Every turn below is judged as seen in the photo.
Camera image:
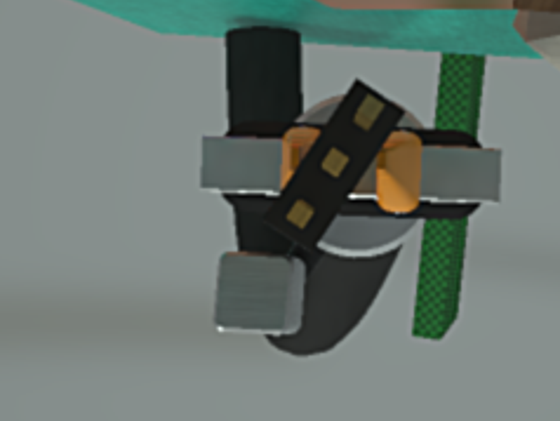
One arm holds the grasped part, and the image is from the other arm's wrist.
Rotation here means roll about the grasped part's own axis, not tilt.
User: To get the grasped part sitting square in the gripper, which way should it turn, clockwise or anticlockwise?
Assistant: Anticlockwise

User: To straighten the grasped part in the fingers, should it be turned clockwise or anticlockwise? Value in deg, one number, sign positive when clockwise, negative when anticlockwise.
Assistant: -31
